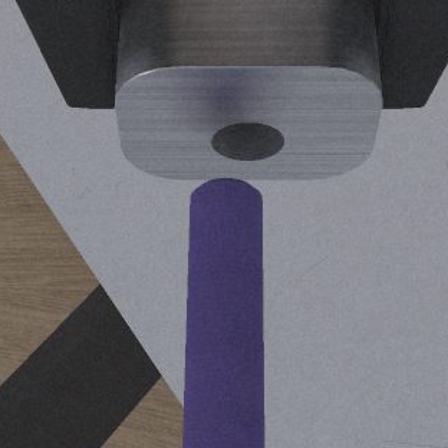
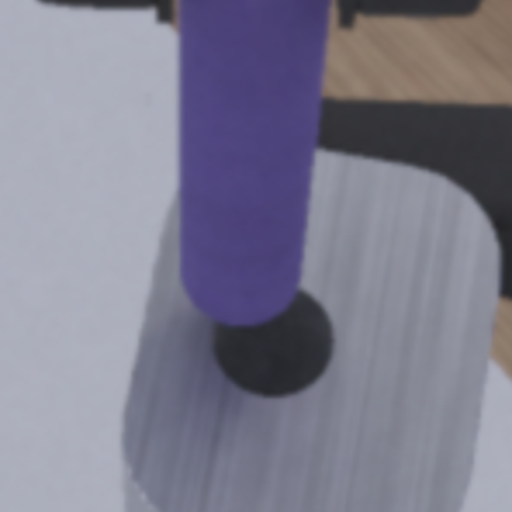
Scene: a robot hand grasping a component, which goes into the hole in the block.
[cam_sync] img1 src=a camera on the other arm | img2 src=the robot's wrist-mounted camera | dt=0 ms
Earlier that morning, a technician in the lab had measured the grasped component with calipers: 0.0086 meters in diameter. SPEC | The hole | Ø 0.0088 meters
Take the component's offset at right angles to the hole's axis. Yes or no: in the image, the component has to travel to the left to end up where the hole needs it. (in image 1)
No
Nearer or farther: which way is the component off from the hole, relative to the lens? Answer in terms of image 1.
Farther
